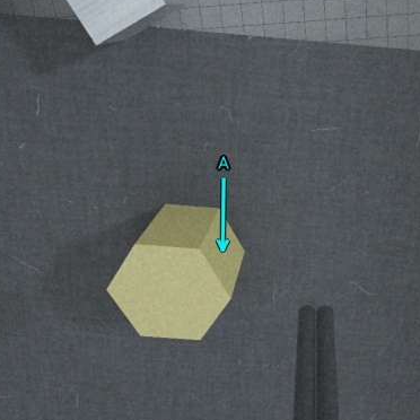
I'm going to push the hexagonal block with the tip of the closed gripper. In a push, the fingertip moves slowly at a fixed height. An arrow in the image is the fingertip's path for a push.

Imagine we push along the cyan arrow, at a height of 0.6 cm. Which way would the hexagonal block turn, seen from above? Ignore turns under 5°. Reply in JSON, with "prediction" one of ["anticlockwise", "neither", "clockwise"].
{"prediction": "clockwise"}
